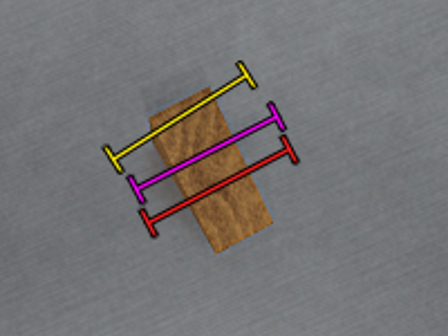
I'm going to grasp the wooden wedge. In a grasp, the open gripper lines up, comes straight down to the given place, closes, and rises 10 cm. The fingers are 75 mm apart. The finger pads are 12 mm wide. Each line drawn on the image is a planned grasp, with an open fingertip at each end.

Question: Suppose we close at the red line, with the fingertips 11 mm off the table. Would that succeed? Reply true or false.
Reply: true
